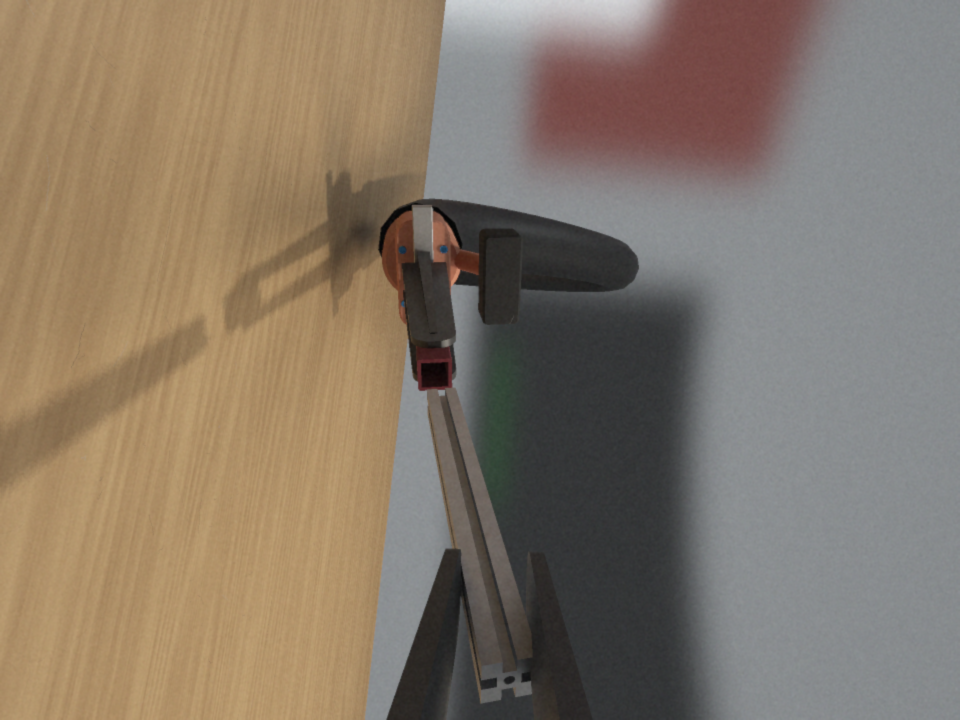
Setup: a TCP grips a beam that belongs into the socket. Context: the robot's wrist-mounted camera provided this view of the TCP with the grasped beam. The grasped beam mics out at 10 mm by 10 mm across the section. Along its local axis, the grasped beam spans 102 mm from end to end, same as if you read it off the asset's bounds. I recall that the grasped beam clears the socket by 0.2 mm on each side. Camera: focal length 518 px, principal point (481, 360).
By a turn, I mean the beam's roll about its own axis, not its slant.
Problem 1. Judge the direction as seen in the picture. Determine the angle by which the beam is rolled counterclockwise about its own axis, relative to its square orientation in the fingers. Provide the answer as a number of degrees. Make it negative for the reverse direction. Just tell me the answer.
0

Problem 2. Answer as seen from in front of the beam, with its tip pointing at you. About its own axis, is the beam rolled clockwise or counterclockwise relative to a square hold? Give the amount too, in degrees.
0 degrees

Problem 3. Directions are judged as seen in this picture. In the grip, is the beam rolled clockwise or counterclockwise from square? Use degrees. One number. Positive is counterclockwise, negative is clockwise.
0
